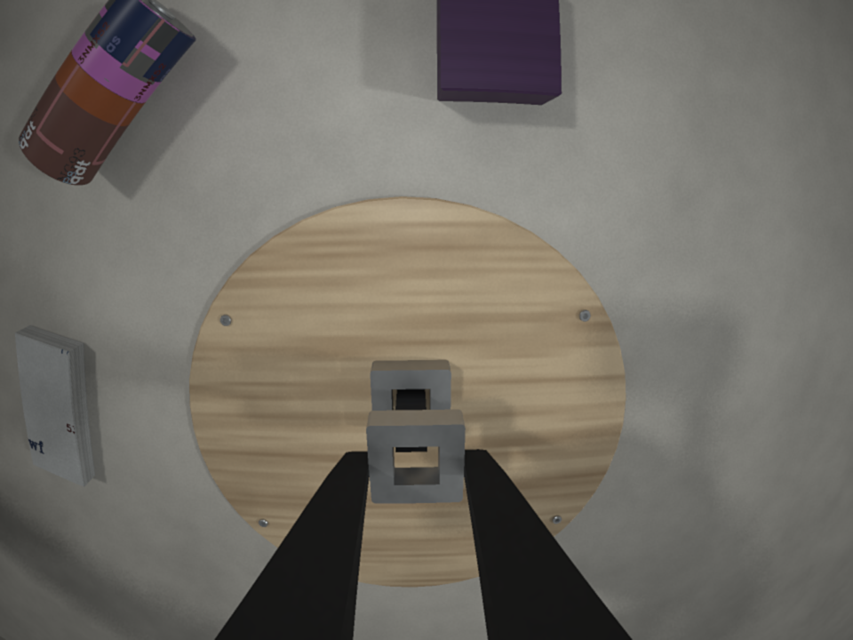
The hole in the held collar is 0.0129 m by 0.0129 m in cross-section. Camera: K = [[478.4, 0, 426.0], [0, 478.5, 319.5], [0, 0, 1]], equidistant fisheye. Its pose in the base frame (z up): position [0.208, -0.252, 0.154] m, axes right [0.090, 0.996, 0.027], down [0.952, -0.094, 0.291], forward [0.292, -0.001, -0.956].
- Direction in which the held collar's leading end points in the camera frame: [-0.03, -0.29, 0.96]
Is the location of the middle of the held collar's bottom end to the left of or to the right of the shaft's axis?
Right
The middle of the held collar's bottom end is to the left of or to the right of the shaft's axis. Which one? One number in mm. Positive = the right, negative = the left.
1.4
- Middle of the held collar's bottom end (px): (416, 449)
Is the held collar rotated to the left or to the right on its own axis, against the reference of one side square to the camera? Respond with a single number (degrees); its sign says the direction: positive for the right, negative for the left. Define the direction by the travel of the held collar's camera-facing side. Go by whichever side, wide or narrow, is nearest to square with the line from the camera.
0.0
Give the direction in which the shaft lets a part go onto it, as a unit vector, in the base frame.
[0.00, 0.00, -1.00]
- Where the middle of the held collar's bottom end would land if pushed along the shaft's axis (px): (416, 445)
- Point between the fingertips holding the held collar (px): (416, 455)
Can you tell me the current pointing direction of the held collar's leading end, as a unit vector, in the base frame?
[0.00, 0.00, -1.00]
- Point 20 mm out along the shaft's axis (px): (411, 478)
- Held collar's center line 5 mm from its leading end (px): (416, 458)
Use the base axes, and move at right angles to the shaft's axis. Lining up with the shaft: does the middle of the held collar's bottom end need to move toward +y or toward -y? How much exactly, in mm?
-y, 1.2 mm
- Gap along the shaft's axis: 2.2 mm
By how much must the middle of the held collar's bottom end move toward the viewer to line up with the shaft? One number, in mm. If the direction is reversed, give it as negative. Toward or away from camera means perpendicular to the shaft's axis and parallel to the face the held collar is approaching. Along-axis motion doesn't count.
2.3
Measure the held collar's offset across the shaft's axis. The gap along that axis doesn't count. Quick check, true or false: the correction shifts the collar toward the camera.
True
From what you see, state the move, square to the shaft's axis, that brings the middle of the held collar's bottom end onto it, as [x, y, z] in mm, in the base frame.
[-2.4, -1.2, 0.0]
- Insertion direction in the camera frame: [-0.03, -0.29, 0.96]
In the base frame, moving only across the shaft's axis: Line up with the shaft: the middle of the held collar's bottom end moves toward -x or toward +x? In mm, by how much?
-x, 2.4 mm
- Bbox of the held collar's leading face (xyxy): [368, 408, 462, 485]
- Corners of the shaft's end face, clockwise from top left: (394, 424), (427, 424), (427, 451), (395, 452)
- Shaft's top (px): (411, 438)
